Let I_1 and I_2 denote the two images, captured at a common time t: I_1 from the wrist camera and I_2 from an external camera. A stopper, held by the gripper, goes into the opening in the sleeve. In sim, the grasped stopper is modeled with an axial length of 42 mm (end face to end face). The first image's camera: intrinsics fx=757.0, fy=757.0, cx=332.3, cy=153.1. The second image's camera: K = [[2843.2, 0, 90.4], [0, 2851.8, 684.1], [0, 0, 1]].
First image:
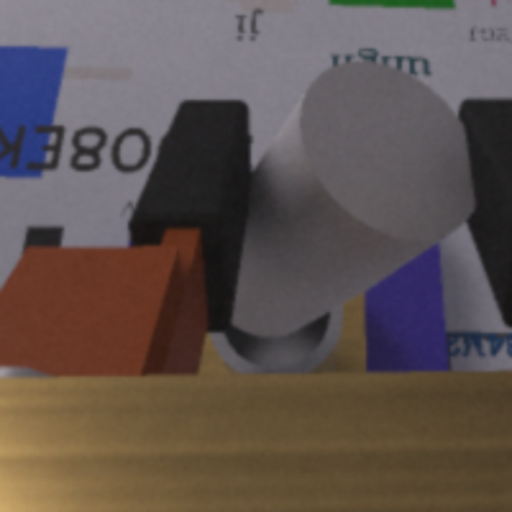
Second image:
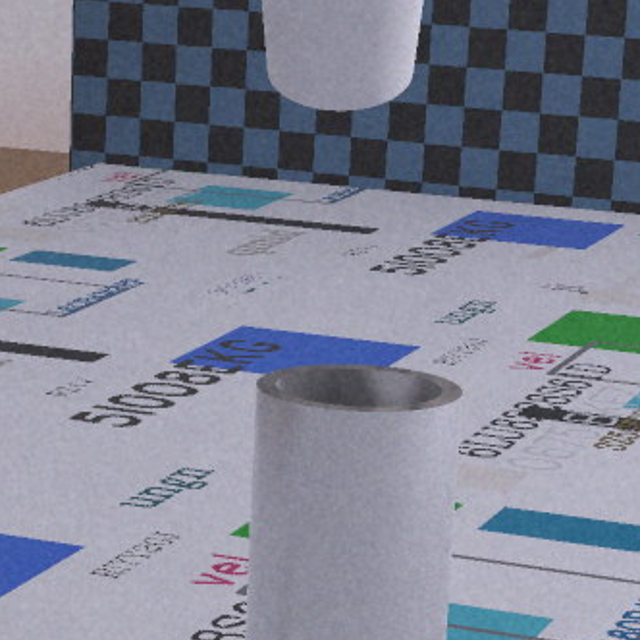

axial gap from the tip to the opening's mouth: 44.3 mm
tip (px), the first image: [264, 276]
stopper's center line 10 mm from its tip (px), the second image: [342, 6]
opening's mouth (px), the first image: [275, 312]
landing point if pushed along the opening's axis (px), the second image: [324, 383]
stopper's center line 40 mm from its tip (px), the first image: [384, 154]
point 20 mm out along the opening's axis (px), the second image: [366, 247]

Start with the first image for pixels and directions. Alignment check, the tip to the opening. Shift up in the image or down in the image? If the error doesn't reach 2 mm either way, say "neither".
up

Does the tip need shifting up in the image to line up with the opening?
yes

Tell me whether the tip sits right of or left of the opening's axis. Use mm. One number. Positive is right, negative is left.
0.4
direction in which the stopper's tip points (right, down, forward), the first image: [-0.44, 0.49, 0.75]
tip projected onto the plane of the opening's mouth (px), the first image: [276, 335]
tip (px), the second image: [340, 69]

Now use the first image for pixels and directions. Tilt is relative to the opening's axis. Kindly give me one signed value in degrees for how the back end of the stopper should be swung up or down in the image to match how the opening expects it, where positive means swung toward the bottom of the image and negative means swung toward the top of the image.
+6.8°

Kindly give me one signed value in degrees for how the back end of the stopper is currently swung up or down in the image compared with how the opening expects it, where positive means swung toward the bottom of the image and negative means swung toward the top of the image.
-6.8°
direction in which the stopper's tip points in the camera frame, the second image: [0.04, 0.71, 0.70]
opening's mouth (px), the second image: [359, 387]

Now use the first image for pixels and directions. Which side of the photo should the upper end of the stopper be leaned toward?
The left.

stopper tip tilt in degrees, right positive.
-24.8
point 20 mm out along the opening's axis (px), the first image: [270, 286]
